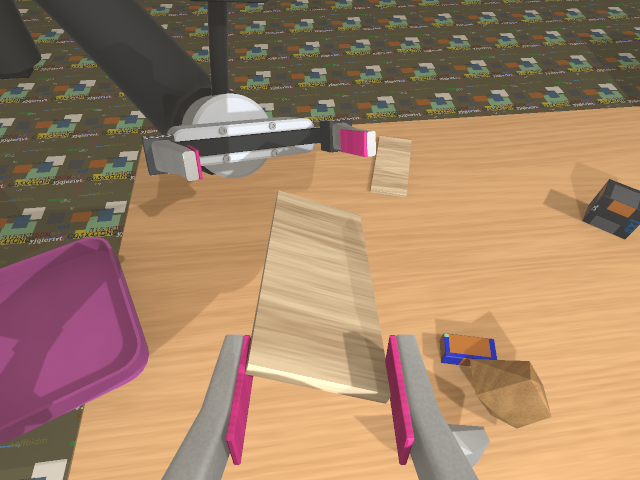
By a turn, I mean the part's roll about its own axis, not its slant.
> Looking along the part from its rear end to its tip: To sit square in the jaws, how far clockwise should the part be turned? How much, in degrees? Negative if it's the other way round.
-19

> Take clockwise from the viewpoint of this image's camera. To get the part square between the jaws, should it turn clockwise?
No
